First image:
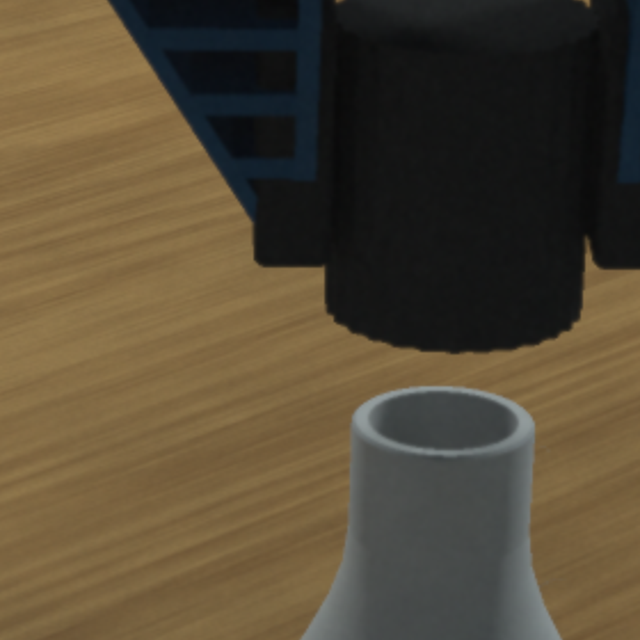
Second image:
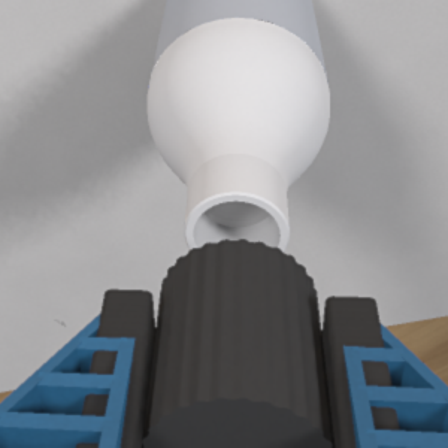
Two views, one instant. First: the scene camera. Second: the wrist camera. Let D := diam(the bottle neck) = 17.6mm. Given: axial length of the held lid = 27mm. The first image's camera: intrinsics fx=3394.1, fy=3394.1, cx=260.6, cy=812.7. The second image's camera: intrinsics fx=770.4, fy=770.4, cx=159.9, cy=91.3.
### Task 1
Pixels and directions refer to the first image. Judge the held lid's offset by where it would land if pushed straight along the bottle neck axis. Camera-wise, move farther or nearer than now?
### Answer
Farther
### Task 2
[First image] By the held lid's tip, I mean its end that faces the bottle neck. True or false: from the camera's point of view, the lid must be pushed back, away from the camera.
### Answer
True
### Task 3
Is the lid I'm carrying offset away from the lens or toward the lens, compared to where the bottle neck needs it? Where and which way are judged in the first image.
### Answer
It's offset toward the lens.
